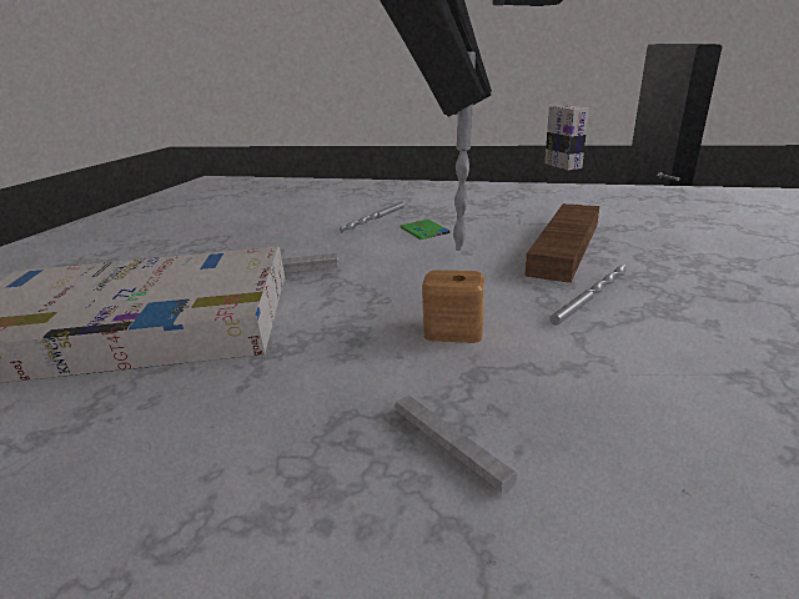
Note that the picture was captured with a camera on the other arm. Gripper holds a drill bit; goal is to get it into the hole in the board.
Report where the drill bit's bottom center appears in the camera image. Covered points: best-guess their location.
[458, 248]

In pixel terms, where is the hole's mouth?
[458, 278]

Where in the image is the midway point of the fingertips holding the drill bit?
[469, 106]

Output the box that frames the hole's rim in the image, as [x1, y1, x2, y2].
[451, 275, 465, 281]

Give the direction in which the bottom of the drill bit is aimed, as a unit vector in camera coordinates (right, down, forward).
[0.01, 0.89, 0.46]

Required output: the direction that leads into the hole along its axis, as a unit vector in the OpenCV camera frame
[0.06, 0.89, 0.45]

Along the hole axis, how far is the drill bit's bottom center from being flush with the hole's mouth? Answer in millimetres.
14 mm

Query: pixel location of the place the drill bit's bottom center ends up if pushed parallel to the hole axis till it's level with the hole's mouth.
[458, 278]

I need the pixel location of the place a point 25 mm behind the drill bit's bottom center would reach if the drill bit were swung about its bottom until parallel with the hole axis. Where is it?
[458, 189]

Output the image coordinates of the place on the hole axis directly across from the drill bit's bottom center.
[458, 248]

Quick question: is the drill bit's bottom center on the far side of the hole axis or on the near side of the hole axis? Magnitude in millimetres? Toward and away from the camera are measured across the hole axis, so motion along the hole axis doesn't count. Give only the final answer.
0 mm
